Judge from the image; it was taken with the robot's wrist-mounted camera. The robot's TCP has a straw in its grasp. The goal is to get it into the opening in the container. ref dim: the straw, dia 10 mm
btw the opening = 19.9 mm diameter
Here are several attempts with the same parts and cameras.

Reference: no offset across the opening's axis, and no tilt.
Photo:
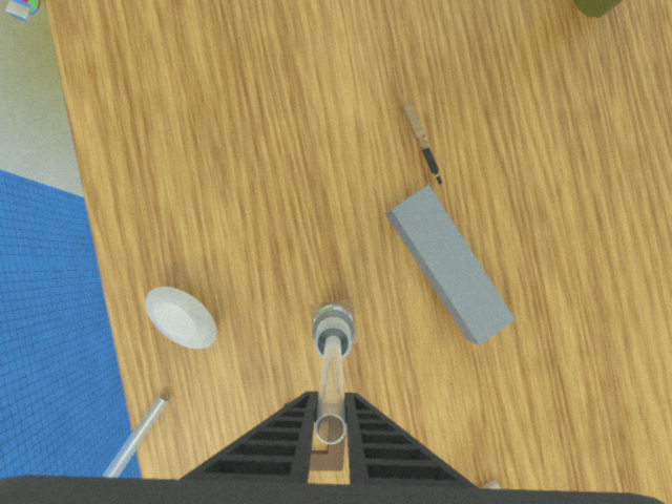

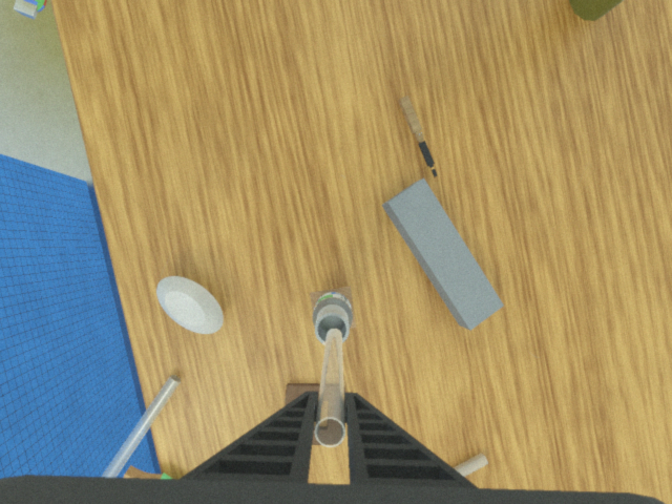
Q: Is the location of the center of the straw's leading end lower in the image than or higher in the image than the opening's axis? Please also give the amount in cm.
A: 0.07 cm higher

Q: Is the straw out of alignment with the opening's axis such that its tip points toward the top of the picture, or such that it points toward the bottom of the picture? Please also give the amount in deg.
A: 0°

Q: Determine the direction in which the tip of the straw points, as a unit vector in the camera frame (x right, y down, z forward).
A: [0.01, -0.04, 1.00]

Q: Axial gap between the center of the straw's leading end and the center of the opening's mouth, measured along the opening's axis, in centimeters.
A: Unclear from nearly end-on: about 0.00 to 2.60 cm. A side view would help.
